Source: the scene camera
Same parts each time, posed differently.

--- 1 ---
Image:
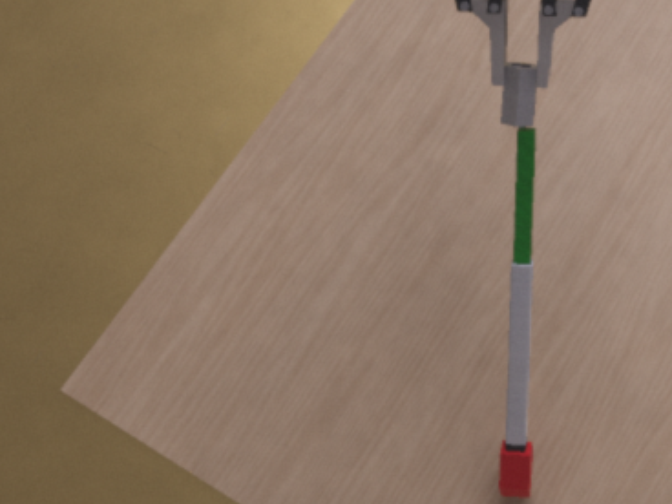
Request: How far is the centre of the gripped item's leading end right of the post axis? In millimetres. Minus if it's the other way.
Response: -5.0

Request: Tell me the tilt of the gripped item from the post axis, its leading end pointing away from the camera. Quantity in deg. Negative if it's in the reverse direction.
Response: 0
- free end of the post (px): (526, 129)
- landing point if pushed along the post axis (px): (517, 128)

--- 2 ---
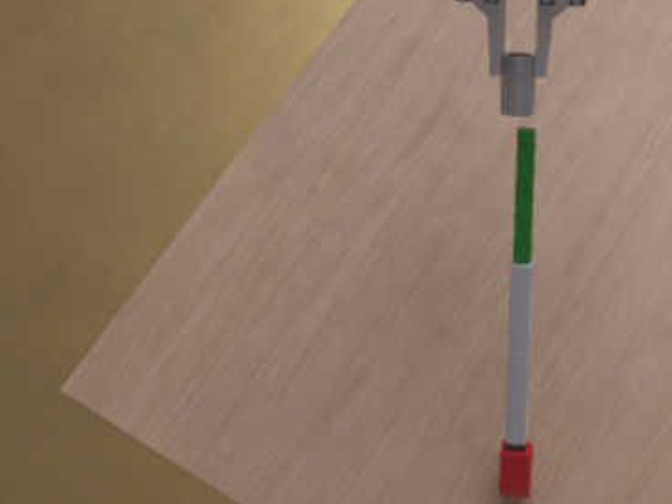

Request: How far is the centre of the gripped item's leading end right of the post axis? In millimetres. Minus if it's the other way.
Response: -5.1

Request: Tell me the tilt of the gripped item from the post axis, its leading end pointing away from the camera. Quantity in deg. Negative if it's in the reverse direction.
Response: 0
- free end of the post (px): (526, 129)
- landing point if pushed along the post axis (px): (516, 129)

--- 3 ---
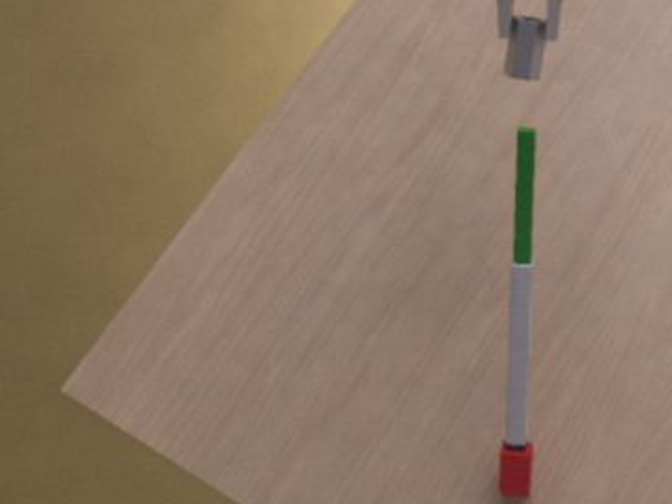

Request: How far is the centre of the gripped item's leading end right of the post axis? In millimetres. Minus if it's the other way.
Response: -3.7

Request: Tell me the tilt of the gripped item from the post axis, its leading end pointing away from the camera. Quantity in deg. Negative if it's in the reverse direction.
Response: 1
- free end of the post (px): (526, 129)
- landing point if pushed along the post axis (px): (519, 125)

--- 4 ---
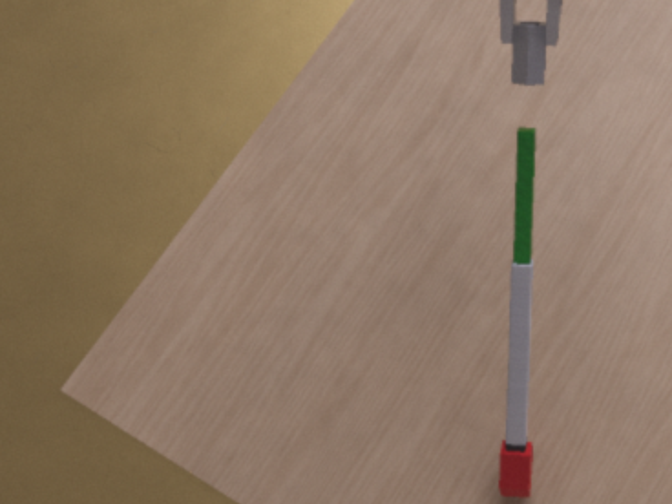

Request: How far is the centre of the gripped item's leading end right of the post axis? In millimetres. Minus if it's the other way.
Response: 0.0

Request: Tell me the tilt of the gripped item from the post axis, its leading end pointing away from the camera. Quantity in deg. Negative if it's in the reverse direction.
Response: 0
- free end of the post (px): (526, 129)
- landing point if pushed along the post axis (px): (526, 129)
